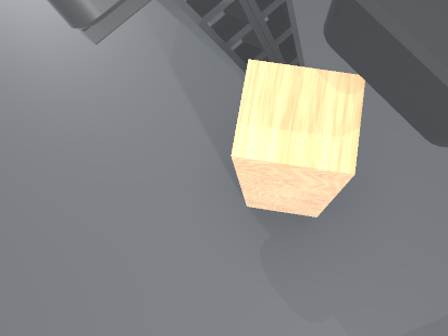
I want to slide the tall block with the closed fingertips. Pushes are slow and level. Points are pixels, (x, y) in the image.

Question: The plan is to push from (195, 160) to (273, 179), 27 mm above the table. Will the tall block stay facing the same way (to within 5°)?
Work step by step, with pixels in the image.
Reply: In the image, it goes mostly right.
The center of mass is at (291, 157). Projected to the push's height, it's at (288, 170).
The push's line passes below the center of mass.
Pushing right, below the center of mass, turns it counterclockwise.
Answer: No
